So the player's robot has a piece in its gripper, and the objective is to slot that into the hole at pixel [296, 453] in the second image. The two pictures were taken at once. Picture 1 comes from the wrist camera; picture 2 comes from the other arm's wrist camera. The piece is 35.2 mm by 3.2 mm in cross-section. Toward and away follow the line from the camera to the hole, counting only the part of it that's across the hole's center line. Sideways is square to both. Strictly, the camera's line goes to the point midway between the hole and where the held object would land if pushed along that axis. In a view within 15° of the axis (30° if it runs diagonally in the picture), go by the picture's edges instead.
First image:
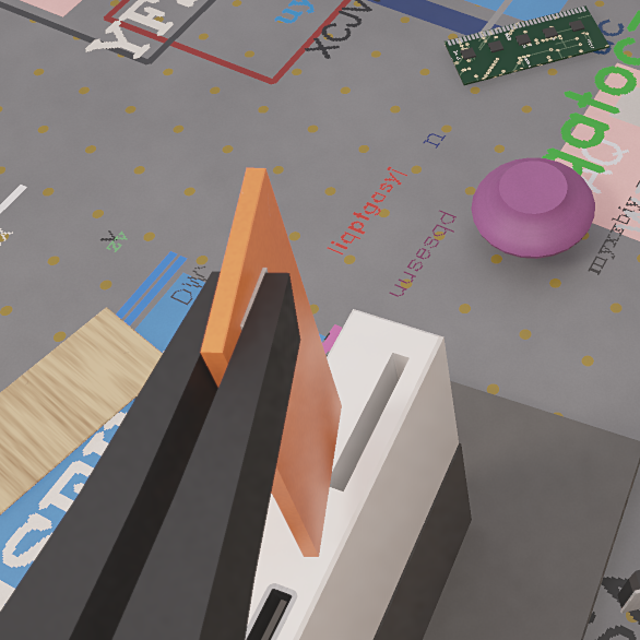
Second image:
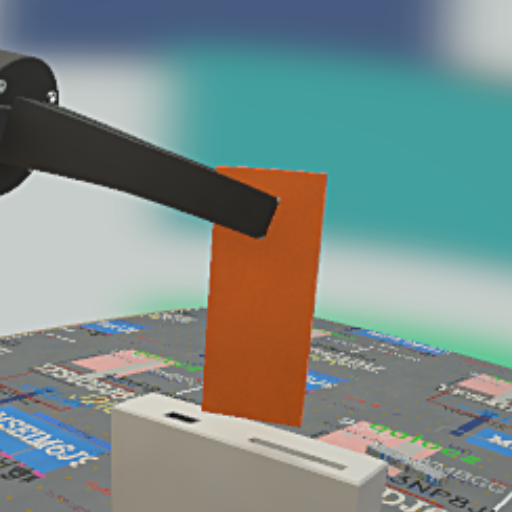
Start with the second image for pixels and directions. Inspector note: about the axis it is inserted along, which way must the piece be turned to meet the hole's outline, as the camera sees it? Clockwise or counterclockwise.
clockwise
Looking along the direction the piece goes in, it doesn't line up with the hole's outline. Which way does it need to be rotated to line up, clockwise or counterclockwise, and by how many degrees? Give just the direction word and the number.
clockwise 18
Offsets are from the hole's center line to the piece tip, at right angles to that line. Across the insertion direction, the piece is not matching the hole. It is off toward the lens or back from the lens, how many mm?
Back from the lens, 10 mm.
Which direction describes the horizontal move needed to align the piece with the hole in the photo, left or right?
Right
